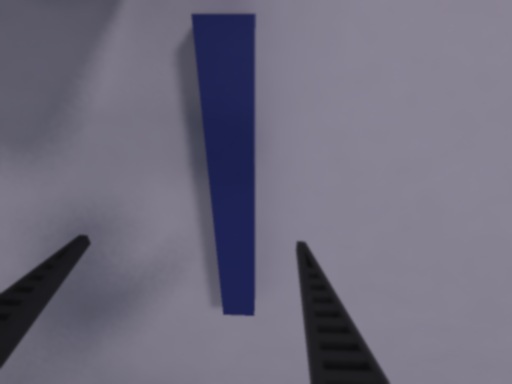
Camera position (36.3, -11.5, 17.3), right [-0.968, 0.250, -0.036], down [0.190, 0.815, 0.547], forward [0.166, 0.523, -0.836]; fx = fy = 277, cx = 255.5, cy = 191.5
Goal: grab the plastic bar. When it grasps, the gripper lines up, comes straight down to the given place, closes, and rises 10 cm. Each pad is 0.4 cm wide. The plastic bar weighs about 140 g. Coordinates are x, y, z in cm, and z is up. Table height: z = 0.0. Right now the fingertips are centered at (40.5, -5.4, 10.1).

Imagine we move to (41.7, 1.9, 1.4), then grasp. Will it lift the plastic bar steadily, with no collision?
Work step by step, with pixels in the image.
Open fingertips: (190, 233) and (286, 235)
Their height above the table: 1.4 cm
Way in: clear.
The fingers overlap it by 0.8 cm from their tips.
Width at the pads: 2.8 cm
Once gripped, the pads press on it head-on.
Weight: about 140 g
Center of mass: (234, 205), 2.5 cm horizontally from the middle of where it's gripped
The pads can hold that.
Answer: Yes.
